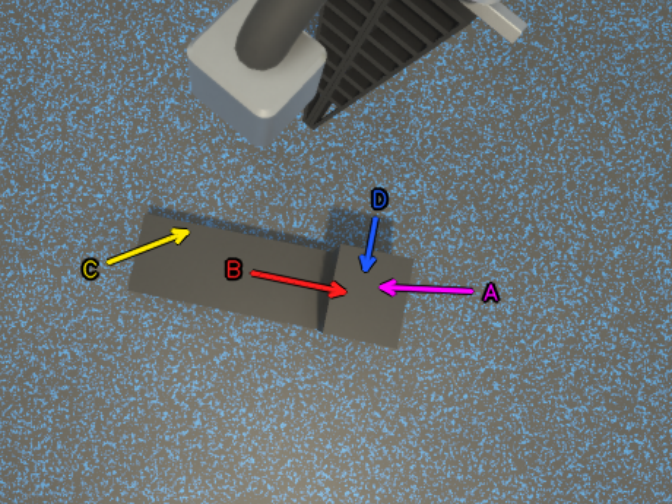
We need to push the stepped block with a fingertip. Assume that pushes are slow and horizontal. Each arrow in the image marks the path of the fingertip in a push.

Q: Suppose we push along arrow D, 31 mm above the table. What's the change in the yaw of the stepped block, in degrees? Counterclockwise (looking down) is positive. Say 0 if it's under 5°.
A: -8
